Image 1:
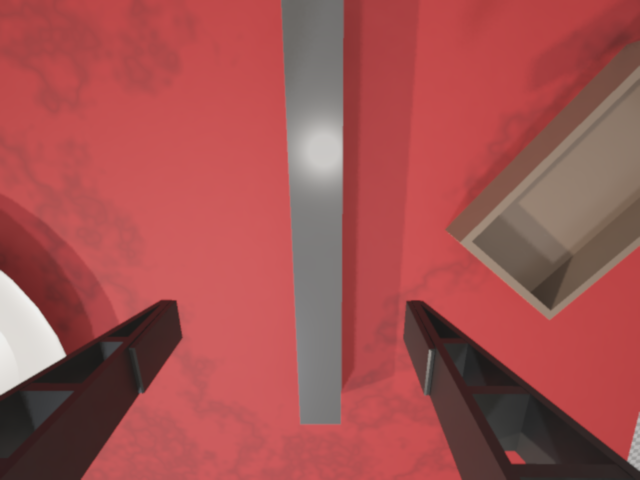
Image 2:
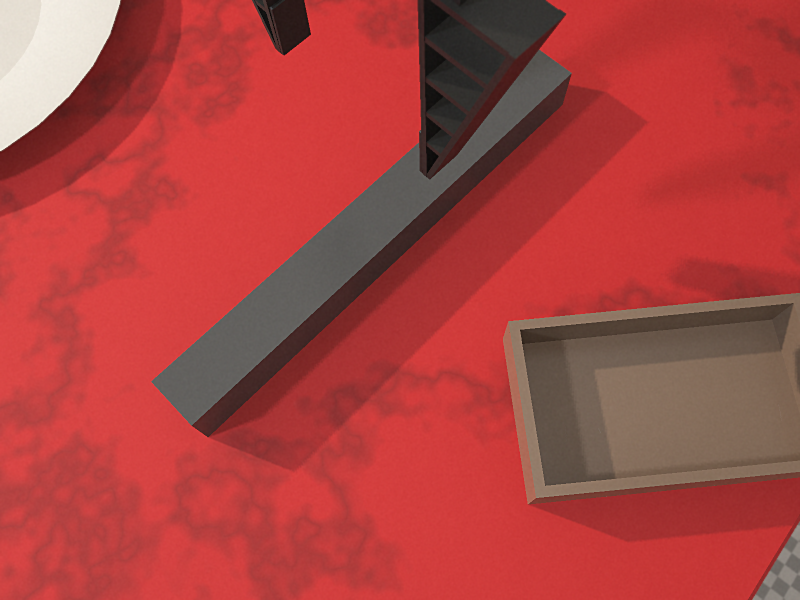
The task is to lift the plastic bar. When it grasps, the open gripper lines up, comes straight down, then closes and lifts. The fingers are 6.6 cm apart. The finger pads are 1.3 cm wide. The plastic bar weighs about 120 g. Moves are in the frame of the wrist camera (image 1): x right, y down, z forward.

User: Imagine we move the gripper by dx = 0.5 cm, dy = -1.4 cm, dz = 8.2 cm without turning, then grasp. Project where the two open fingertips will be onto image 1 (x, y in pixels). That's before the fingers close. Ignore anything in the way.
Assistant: (254, 257) and (375, 257)

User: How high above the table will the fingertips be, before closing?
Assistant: 1.1 cm

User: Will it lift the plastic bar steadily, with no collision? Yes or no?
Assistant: Yes
